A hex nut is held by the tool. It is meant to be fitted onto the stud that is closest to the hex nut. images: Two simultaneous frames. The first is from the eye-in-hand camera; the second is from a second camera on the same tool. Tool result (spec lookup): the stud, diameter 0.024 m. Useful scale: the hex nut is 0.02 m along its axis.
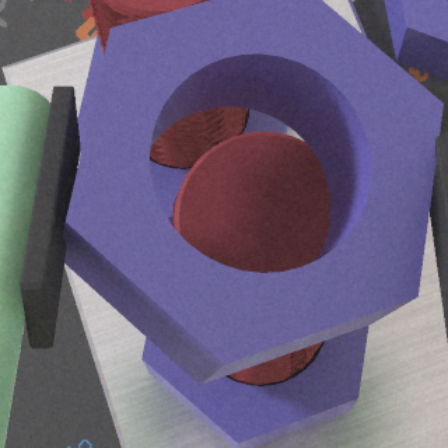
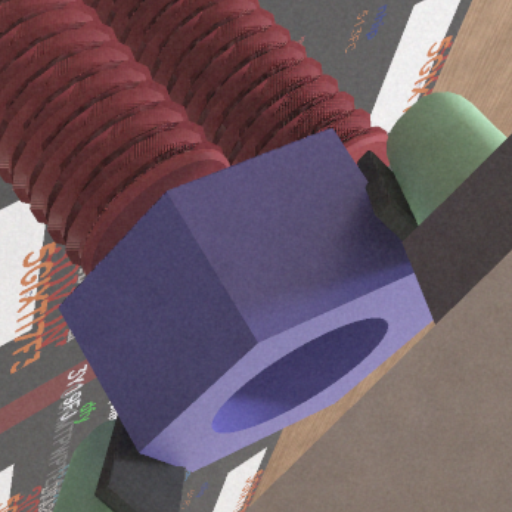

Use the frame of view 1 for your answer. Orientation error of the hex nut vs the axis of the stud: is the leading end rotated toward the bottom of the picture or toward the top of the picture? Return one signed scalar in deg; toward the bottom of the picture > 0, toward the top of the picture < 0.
-0.9

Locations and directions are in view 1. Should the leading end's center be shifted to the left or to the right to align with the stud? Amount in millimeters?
3.9 mm right

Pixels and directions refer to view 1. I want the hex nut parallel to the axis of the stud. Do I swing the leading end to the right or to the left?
right

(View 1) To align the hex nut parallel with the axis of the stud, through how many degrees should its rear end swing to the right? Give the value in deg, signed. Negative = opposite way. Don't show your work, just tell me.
-9.5

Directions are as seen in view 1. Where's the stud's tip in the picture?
[264, 216]

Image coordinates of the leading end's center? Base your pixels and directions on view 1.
[233, 202]

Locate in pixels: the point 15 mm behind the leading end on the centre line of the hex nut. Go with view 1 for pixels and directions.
[253, 172]

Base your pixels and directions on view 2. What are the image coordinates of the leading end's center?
[217, 240]

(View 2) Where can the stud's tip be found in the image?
[161, 223]

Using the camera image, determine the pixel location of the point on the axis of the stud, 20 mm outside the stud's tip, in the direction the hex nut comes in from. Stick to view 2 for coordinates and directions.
[261, 336]

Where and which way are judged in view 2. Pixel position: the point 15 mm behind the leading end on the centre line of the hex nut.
[278, 339]

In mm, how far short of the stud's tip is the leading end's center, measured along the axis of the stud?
7.1 mm

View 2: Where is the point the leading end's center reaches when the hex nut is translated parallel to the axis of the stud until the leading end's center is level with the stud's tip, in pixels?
[182, 201]

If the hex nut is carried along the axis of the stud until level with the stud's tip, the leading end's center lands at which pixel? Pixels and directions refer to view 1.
[233, 216]

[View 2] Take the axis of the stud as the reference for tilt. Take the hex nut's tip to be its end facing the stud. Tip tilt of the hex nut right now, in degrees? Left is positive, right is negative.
-9.5°
